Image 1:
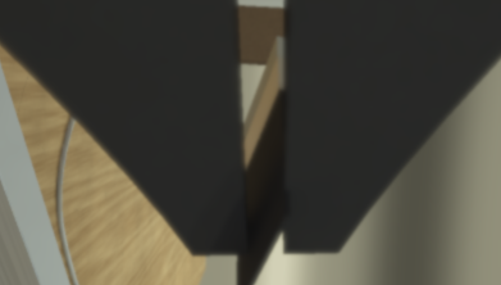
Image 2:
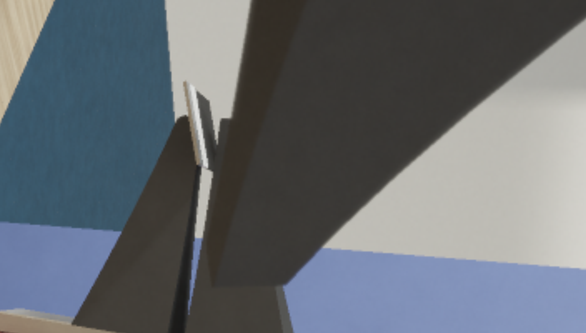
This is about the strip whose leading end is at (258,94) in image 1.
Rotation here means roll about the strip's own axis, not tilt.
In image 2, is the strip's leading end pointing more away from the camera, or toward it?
Toward
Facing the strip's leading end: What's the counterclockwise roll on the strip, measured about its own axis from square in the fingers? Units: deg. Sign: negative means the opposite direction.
17
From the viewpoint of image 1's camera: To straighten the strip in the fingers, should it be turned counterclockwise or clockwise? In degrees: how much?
17 degrees counterclockwise
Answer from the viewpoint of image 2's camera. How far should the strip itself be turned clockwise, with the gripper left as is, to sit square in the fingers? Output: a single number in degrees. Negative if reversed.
17
